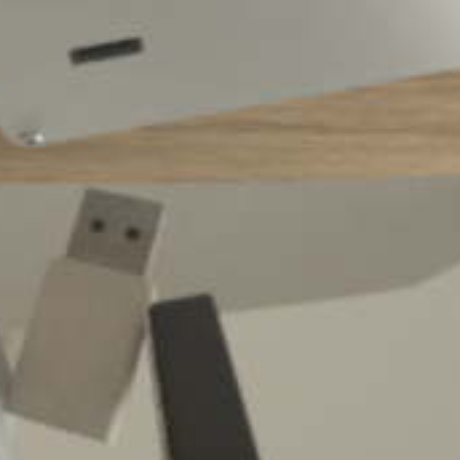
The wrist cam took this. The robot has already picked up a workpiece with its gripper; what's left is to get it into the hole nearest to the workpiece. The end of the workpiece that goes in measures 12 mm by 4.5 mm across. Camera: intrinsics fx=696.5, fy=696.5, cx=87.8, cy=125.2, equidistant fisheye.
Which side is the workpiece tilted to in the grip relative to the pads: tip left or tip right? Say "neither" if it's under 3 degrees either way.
Right

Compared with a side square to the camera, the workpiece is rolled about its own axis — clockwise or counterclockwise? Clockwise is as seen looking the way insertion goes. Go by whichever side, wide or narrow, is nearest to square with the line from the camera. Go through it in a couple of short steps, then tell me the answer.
Across its tip, its midline runs from [88, 191] to [165, 208]
Square to the camera, that would run from [88, 189] to [165, 211]
So it's rolled about 10° counterclockwise
Answer: Counterclockwise
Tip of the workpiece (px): [126, 200]
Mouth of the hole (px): [106, 51]
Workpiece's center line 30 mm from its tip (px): [68, 395]
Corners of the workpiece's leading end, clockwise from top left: [86, 185], [165, 202], [166, 214], [90, 197]
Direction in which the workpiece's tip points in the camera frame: [0.28, -0.86, 0.43]
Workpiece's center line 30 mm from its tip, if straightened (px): [160, 400]
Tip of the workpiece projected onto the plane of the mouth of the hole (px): [100, 52]
